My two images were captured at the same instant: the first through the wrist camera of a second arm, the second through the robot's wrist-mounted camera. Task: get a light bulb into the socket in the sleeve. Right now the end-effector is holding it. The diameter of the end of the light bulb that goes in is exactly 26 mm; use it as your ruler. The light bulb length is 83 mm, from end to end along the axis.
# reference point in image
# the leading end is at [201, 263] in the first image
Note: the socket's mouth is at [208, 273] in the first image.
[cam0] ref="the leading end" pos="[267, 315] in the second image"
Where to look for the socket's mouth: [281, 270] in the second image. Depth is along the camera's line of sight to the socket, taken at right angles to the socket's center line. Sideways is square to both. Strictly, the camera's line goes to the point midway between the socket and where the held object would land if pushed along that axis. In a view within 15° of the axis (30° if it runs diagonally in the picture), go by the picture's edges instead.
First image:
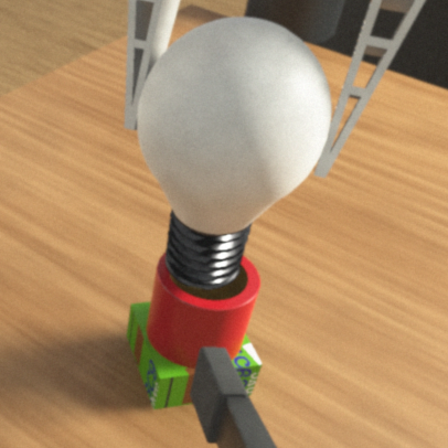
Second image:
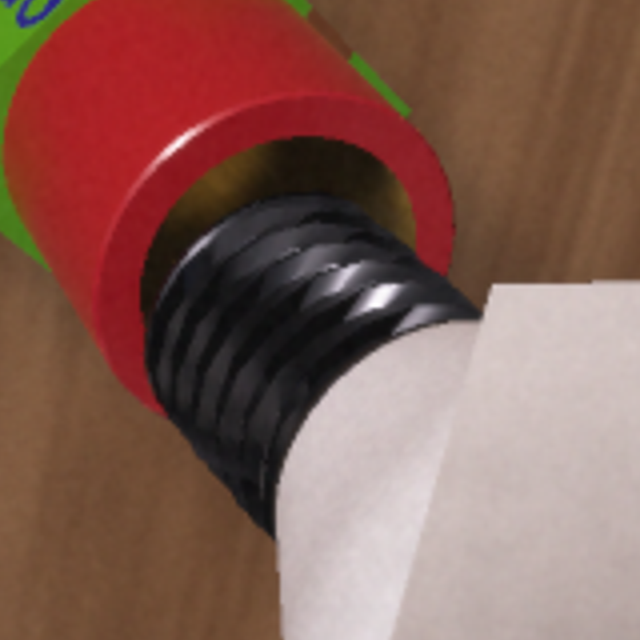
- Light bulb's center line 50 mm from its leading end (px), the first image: [226, 140]
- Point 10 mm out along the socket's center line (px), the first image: [213, 250]
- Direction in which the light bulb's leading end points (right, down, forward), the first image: [0.00, 0.63, 0.77]
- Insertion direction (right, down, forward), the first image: [-0.04, 0.71, 0.71]
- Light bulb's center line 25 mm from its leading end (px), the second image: [412, 459]
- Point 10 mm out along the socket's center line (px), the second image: [325, 326]
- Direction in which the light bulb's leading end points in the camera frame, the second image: [-0.52, -0.44, 0.74]
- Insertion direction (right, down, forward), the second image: [-0.42, -0.47, 0.78]
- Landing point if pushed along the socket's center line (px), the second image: [261, 307]
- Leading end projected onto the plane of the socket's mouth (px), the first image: [200, 266]

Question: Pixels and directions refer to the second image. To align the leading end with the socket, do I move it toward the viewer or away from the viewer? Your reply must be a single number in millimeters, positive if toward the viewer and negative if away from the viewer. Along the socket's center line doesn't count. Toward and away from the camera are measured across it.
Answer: 1.9

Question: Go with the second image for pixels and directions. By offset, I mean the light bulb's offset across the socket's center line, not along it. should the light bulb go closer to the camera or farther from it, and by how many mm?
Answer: closer to the camera, 1.9 mm

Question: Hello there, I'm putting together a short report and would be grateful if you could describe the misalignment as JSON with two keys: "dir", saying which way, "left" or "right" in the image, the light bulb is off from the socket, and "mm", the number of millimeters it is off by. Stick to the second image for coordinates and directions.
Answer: {"dir": "left", "mm": 3.4}

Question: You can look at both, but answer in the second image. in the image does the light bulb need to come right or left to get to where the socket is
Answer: right

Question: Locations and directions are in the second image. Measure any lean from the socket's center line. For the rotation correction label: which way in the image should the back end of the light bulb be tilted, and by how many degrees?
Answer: Left, 5°

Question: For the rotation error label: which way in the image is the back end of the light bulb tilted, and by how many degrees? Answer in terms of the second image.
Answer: Right, 5°
